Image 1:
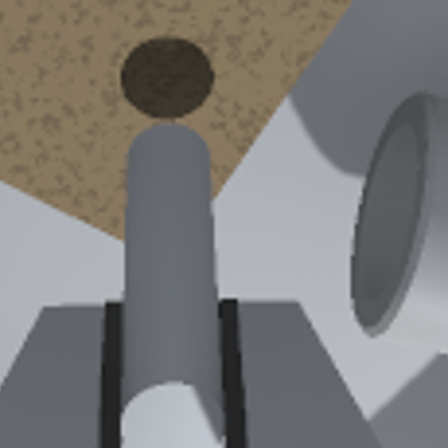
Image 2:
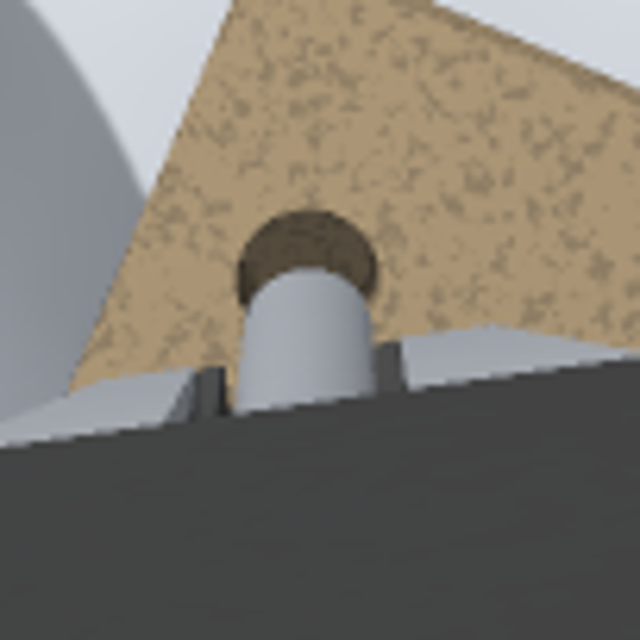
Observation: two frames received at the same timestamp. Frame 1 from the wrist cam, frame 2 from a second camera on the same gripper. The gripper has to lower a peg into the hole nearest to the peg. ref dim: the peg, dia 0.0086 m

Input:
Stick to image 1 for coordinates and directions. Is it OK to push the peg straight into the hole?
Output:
Yes. It's lined up and straight, so push it straight in.
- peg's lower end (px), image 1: [168, 159]
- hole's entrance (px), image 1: [167, 78]
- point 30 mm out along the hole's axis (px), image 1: [168, 230]
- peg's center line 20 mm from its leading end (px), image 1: [170, 275]
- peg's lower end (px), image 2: [308, 332]
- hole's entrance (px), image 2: [308, 279]
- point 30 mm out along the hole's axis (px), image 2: [308, 361]
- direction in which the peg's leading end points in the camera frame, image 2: [0.00, -0.21, 0.98]
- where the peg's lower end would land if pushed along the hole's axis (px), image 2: [308, 286]
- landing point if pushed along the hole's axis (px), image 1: [167, 74]

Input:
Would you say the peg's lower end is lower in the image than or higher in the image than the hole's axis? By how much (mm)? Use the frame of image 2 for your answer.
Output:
0.5 mm lower

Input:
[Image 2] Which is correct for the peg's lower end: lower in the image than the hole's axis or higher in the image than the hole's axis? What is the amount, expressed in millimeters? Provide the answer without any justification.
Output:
0.5 mm lower
